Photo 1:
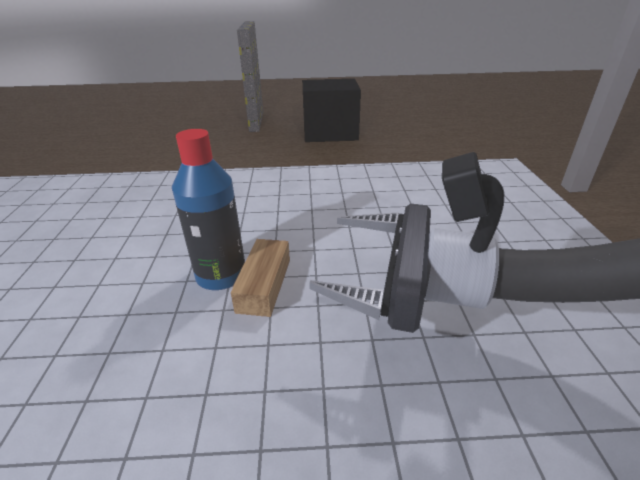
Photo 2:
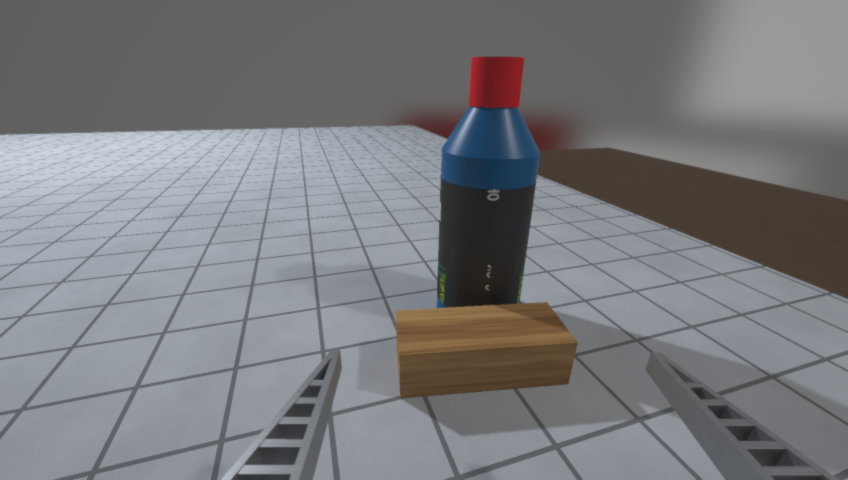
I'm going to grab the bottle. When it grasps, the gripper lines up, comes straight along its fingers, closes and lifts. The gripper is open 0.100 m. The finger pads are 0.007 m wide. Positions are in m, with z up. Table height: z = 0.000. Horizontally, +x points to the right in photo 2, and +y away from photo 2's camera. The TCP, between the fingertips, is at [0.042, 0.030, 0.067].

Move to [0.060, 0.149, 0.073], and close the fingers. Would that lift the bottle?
Yes.

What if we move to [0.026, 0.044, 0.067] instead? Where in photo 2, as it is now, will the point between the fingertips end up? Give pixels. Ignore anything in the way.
[445, 332]

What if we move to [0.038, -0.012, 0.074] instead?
[518, 471]

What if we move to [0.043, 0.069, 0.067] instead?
[482, 295]

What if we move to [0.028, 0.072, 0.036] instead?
[443, 349]

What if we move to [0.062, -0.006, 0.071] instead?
[613, 457]

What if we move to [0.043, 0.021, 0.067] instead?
[506, 380]

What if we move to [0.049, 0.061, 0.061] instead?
[498, 320]
